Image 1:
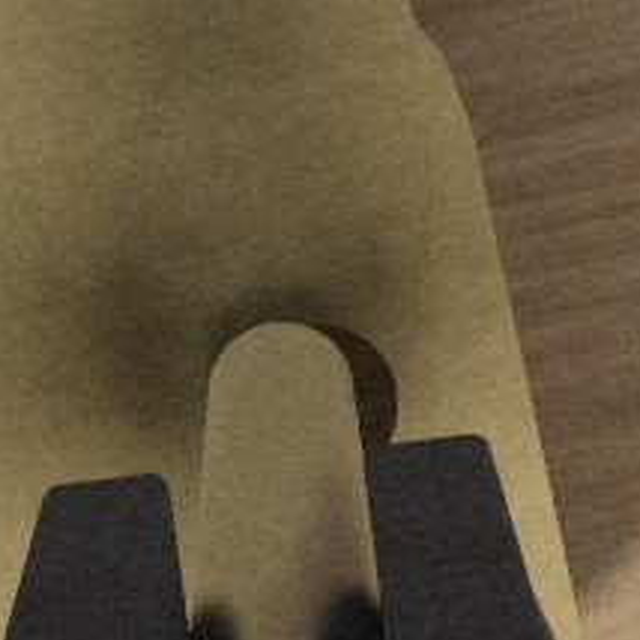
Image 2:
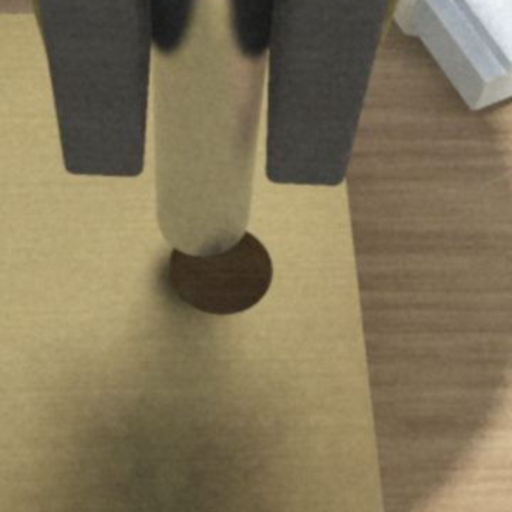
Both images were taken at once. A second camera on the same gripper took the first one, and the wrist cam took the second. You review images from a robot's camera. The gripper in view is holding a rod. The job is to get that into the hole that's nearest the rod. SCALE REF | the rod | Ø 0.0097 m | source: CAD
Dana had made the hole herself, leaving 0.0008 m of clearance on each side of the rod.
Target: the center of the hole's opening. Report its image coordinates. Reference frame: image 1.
x=318, y=404

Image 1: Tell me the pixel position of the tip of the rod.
x=281, y=392

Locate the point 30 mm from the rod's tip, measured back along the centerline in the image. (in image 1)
x=285, y=590

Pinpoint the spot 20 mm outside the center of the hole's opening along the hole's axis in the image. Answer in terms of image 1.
x=334, y=478

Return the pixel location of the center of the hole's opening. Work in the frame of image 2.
x=220, y=268

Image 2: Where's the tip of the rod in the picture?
x=202, y=213

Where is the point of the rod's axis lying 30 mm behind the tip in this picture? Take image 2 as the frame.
x=209, y=65

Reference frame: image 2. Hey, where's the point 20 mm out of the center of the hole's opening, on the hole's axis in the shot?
x=236, y=165

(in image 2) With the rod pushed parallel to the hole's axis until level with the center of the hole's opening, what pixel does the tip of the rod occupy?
x=198, y=246

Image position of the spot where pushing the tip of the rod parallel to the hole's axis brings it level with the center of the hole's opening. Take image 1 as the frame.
x=278, y=371

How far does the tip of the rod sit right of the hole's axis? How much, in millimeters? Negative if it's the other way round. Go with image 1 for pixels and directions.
-2.8

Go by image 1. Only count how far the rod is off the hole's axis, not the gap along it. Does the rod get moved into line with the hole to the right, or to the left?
right

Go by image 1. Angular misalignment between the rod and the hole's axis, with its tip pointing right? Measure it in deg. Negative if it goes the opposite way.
1

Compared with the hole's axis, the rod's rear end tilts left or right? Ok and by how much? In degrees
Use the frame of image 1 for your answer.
left, 1°

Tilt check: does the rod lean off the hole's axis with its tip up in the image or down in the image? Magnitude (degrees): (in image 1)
up, 7°

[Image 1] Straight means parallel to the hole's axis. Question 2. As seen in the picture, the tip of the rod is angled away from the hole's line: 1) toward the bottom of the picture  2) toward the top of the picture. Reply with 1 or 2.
2

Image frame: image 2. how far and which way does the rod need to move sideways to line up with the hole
2.6 mm right
